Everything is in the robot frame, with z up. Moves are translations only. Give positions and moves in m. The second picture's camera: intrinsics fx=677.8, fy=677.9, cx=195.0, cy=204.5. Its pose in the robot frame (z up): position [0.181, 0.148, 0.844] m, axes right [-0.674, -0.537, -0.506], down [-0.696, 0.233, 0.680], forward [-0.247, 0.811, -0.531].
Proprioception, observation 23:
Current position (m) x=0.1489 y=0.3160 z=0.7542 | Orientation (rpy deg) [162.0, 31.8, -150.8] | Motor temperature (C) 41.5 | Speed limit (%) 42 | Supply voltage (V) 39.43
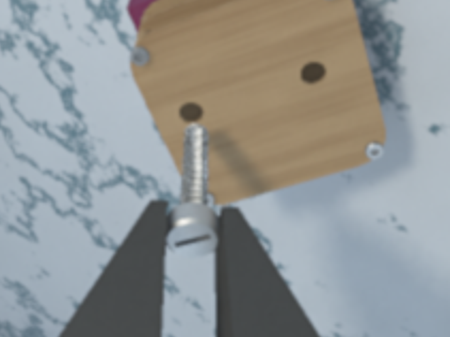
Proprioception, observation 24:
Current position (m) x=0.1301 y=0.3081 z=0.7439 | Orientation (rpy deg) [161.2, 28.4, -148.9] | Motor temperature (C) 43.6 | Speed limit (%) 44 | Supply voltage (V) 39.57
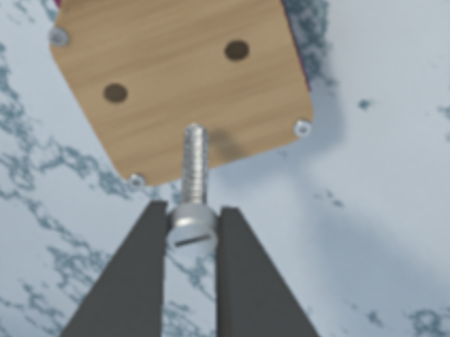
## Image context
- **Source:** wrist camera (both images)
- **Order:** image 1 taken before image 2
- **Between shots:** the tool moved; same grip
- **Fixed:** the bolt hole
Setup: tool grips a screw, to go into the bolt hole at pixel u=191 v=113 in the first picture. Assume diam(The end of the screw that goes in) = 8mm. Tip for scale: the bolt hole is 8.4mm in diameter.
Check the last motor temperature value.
43.6 C
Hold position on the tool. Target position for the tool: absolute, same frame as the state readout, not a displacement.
x=0.1301 y=0.3081 z=0.7439
